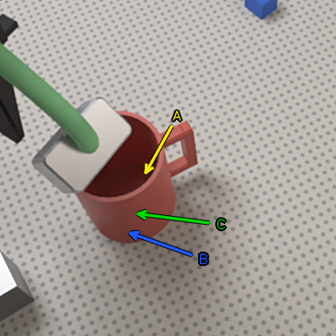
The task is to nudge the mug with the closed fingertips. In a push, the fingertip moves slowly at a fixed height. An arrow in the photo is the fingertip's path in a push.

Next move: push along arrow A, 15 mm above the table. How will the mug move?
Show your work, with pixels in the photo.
The push goes from (171, 126) to (145, 172).
In the photo, it goes mostly down.
The center of mass is at (130, 180). Projected to the push's height, it's at (135, 192).
The push's line passes through the center of mass.
Pushing down, through the center of mass, slides it with almost no turn.
Answer: It slides along with almost no turn.
